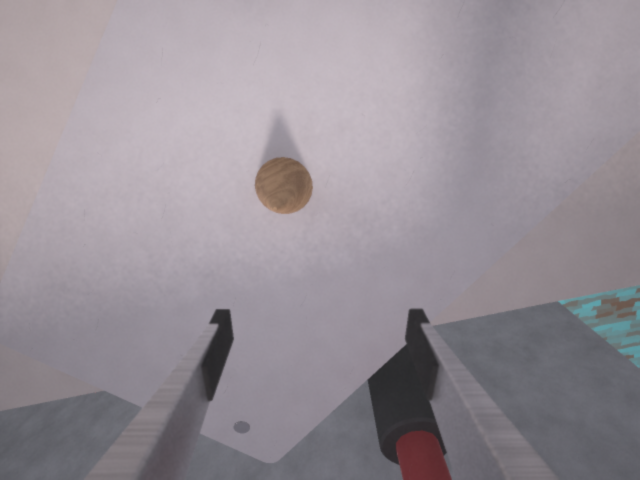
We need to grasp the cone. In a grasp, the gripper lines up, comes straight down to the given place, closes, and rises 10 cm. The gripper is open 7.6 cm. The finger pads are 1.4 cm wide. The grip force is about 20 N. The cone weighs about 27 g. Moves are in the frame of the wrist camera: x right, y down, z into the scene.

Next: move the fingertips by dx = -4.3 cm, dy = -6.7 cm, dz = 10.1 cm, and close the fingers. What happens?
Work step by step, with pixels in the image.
Open fingertips: (212, 200) and (313, 200)
Their height above the table: 4.1 cm
Way in: clear.
The fingers overlap it by 2.3 cm from their tips.
Width at the pads: 1.9 cm
Once gripped, the pads press on it about 20° from head-on.
Weight: about 27 g
Center of mass: (281, 191), 0.0 cm horizontally from the middle of where it's gripped
The pads can hold that.
Answer: It's held firmly, and lifts cleanly.
